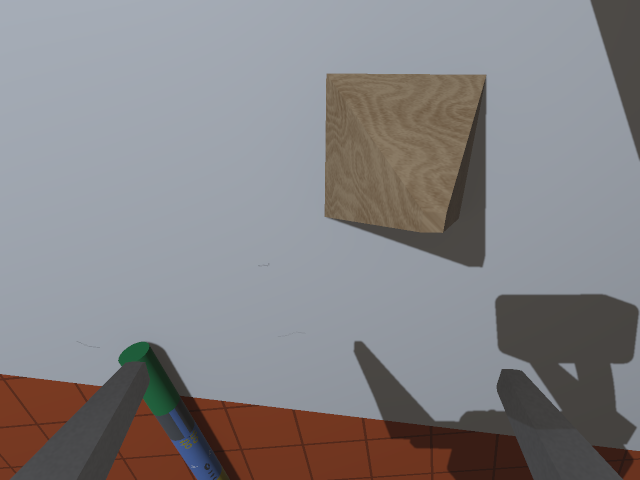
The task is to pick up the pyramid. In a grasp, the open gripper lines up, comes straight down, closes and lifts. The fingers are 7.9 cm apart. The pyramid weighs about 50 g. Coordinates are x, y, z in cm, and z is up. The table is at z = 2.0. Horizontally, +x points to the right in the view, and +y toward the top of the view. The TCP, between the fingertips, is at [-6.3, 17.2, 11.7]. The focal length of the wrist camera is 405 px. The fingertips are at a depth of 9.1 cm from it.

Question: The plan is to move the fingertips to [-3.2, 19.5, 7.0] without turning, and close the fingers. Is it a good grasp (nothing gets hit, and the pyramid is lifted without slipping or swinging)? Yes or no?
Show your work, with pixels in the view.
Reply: Open fingertips: [296, 195] and [561, 199]
Their height above the table: 5.0 cm
Way in: clear.
The fingers overlap it by 1.4 cm from their tips.
Width at the pads: 1.7 cm
Once gripped, the pads press on it about 25° from head-on.
Weight: about 50 g
Center of mass: [405, 166], 0.2 cm horizontally from the middle of where it's gripped
The pads can hold that.
Answer: Yes

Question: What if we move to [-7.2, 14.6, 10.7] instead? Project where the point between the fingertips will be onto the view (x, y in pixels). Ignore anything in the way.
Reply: [290, 412]

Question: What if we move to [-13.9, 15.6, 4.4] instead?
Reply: [136, 258]
